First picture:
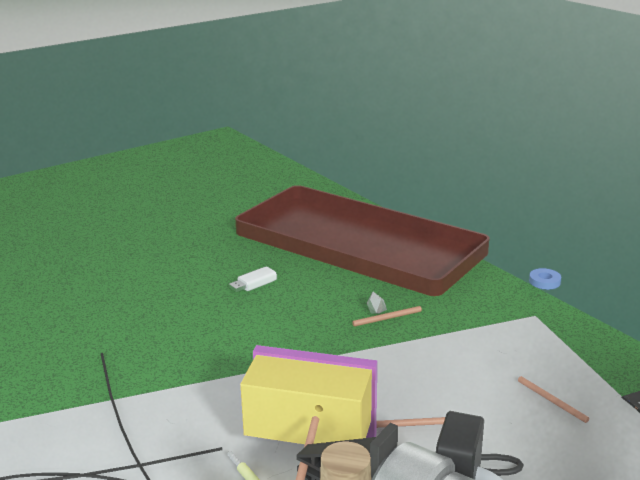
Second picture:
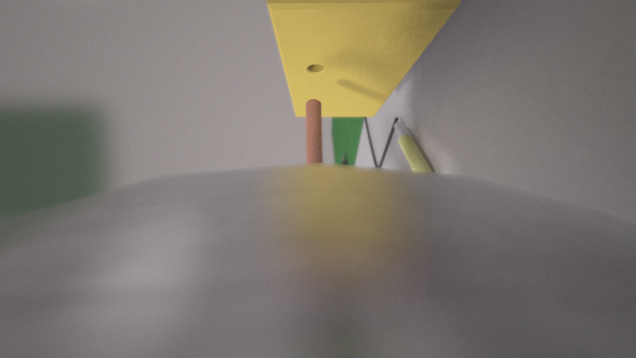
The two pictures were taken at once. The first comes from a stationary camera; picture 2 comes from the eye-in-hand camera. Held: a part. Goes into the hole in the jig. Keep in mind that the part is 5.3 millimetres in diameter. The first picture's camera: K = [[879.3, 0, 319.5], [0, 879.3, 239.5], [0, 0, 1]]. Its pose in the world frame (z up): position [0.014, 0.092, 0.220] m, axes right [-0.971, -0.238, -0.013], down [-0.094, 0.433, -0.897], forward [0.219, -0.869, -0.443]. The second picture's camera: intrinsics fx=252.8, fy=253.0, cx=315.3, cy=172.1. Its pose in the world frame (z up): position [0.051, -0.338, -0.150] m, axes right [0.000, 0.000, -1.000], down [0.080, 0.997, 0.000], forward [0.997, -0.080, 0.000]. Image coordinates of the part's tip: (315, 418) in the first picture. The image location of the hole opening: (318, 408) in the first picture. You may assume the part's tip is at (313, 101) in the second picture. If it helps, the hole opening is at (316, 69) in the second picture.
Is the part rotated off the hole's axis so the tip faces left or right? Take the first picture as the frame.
Left
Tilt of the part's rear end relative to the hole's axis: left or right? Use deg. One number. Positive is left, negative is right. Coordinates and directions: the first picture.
-5
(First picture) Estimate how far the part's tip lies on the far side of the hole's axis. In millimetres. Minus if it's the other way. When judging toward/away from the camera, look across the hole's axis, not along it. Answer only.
-1.1
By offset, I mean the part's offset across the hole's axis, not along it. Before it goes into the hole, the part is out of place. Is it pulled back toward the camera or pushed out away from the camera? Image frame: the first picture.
Pulled back
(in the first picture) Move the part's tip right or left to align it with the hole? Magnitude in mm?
Left, 0.5 mm
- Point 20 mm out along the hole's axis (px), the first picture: (311, 426)
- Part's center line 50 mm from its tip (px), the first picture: (302, 469)
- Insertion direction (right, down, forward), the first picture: [0.24, -0.43, 0.87]
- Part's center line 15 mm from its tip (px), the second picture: (314, 144)
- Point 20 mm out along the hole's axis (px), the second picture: (316, 125)
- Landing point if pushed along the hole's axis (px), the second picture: (313, 68)
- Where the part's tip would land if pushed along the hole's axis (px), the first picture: (319, 407)
